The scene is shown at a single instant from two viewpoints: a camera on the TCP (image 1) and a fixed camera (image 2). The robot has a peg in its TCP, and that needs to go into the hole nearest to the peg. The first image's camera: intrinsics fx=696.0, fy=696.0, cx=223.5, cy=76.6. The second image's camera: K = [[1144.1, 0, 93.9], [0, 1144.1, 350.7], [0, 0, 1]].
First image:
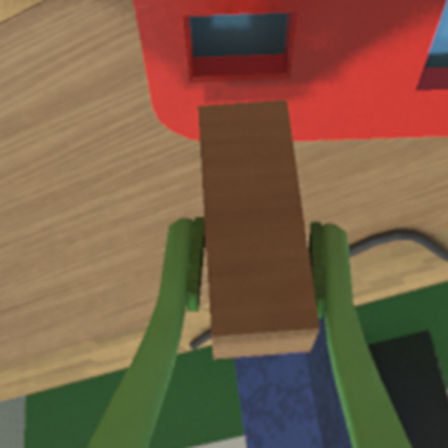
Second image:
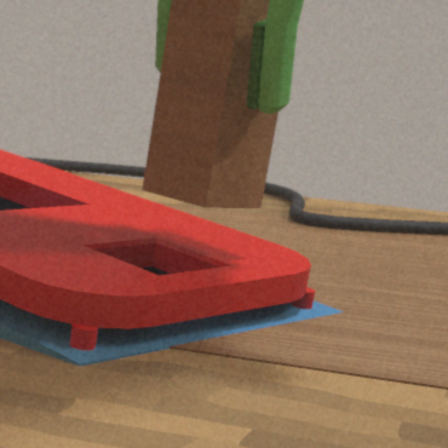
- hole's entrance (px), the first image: (239, 49)
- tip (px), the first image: (242, 124)
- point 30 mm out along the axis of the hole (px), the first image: (246, 171)
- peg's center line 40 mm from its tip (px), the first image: (259, 307)
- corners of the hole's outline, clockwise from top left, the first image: (187, 18), (292, 15), (286, 76), (193, 80)
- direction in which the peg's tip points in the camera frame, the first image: [-0.07, -0.84, 0.54]
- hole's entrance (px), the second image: (157, 255)
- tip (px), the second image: (201, 199)
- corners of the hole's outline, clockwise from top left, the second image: (88, 245), (156, 238), (226, 264), (158, 273)
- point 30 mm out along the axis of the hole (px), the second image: (178, 119)
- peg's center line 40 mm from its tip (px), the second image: (233, 14)
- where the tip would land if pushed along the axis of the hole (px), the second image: (192, 251)
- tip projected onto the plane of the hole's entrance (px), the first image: (239, 80)

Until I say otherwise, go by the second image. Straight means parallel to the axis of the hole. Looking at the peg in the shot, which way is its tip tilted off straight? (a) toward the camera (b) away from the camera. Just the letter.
a

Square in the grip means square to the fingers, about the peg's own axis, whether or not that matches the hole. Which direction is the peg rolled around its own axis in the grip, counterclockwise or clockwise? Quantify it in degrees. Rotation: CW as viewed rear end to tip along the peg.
clockwise, 1°

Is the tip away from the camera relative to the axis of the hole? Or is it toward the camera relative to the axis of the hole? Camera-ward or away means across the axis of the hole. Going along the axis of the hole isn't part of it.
away

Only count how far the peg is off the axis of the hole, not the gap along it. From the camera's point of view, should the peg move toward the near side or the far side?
Toward the near side.

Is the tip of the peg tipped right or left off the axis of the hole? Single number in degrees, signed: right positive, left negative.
0

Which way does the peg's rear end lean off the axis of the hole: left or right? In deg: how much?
0°

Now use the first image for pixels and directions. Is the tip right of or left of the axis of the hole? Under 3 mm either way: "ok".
ok

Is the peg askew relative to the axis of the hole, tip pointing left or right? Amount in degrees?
left, 2°

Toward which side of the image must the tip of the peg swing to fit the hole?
Right

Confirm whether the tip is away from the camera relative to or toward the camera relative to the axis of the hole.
away

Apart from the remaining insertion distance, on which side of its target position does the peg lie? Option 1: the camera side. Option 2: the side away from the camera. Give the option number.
2
